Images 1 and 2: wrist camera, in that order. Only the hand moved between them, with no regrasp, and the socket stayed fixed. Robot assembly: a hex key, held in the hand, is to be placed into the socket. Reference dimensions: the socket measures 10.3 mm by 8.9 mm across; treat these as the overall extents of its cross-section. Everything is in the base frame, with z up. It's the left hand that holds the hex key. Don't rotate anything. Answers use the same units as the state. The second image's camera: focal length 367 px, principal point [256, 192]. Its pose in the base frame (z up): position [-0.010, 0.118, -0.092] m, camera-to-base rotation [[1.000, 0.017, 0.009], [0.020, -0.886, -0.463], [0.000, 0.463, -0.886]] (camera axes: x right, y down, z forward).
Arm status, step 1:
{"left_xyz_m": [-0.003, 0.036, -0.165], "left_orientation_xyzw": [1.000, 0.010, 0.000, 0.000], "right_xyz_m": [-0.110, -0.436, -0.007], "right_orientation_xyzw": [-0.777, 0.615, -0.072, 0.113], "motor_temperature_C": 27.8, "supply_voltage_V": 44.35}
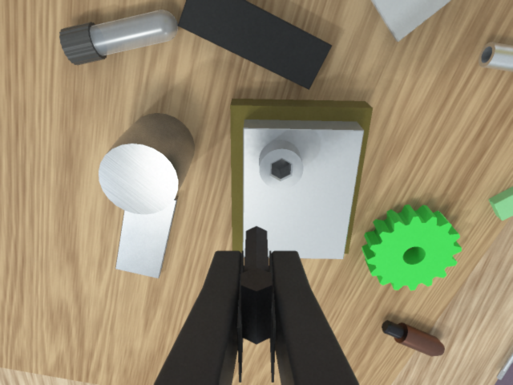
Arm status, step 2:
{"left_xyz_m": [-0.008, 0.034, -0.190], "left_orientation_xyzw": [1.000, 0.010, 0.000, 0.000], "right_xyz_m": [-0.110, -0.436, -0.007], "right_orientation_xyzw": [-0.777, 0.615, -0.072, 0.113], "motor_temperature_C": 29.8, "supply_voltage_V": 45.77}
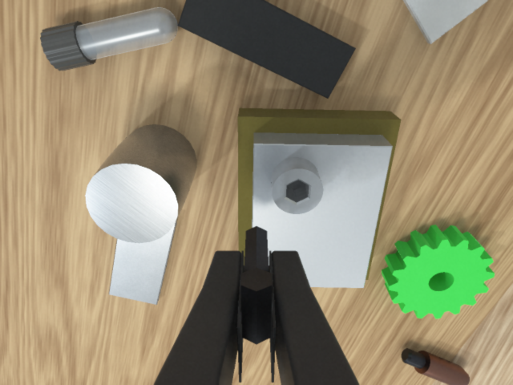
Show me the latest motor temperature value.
29.8 C
